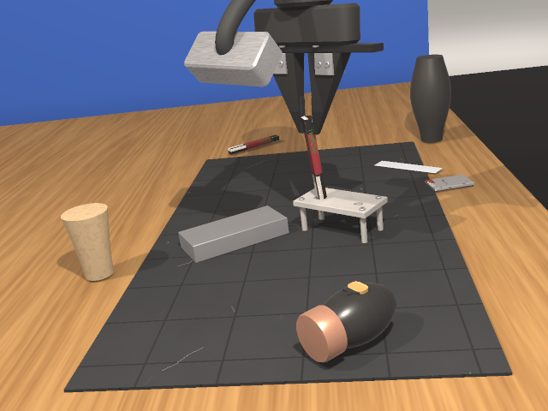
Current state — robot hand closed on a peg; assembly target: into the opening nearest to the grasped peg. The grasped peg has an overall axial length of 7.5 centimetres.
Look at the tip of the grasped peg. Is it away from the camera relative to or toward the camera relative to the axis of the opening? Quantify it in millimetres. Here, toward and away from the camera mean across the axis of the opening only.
Hard to tell from this view: somewhere between 9.0 mm toward and 2.0 mm away. A closer look or another angle would help.

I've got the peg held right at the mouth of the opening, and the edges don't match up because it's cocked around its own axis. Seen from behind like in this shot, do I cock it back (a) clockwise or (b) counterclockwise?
b

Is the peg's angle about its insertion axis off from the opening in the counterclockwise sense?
No.

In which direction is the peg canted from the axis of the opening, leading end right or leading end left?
Right

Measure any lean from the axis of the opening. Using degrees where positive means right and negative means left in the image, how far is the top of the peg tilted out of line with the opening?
-5°

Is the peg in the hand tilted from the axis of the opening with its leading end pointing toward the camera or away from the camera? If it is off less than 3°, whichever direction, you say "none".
Away

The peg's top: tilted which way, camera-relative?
Toward the camera.
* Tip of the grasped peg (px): (321, 197)
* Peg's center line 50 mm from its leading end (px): (311, 145)
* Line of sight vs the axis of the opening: 69°

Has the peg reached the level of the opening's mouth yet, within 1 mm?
Yes
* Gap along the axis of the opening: 0.7 mm
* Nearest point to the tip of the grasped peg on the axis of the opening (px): (319, 197)
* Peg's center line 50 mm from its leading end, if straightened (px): (316, 142)
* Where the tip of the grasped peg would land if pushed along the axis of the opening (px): (321, 198)
